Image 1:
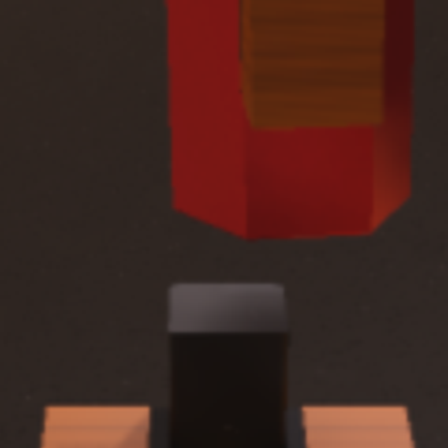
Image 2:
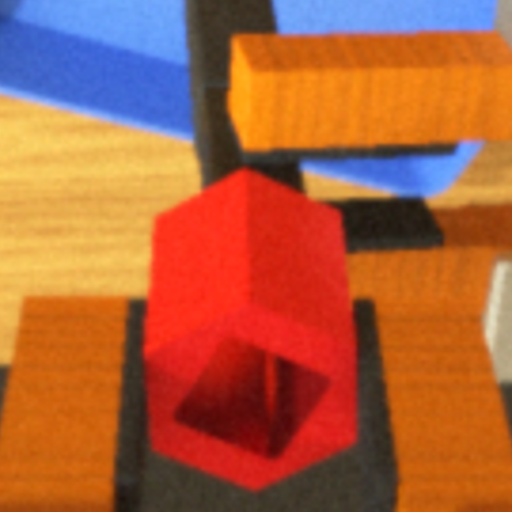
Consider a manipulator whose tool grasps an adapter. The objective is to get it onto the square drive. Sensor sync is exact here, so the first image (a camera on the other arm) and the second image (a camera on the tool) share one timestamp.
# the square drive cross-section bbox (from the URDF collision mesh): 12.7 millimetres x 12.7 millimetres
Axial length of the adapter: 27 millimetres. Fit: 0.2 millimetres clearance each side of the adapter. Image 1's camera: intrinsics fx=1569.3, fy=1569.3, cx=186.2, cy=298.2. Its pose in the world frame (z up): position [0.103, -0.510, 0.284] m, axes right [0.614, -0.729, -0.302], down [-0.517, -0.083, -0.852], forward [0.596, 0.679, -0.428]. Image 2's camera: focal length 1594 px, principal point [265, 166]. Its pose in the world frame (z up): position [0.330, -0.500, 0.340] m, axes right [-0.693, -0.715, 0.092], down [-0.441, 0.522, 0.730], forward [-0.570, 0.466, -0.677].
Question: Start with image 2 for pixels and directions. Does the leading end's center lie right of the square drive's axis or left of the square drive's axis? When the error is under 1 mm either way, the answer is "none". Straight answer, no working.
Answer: left
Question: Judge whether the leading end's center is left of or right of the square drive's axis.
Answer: left
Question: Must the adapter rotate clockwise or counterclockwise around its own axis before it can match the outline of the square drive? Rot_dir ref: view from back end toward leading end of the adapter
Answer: counterclockwise
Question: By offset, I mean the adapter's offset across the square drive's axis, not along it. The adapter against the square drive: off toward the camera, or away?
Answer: toward the camera
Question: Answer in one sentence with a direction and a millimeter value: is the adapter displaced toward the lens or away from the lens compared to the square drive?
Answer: It is displaced 7 mm toward the lens.
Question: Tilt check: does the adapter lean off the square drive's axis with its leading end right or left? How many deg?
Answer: 3 degrees right
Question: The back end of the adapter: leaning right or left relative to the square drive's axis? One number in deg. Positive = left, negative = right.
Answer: 3
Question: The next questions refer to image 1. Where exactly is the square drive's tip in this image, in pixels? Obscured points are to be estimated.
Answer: [227, 308]
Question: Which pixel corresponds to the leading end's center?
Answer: [292, 204]
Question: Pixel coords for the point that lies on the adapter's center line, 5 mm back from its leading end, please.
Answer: [292, 159]
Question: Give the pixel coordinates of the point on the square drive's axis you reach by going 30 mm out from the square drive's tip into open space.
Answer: [230, 37]
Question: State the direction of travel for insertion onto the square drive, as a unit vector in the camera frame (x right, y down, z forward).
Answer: [0.00, 0.91, 0.41]
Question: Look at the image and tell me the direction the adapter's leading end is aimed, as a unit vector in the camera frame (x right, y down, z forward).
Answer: [0.03, 0.93, 0.36]
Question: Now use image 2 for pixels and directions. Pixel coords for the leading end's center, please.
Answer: [248, 257]
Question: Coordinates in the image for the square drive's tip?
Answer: [260, 257]
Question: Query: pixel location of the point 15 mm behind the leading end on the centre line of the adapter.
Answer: [250, 331]
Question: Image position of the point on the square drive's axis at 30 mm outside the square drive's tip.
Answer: [279, 399]
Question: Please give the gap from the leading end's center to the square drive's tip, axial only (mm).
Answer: 11
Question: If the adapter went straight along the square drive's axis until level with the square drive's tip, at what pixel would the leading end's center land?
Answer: [242, 211]
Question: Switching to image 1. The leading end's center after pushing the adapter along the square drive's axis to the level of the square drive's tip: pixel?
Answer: [289, 297]
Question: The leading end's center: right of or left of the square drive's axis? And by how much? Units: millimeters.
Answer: 7 mm right
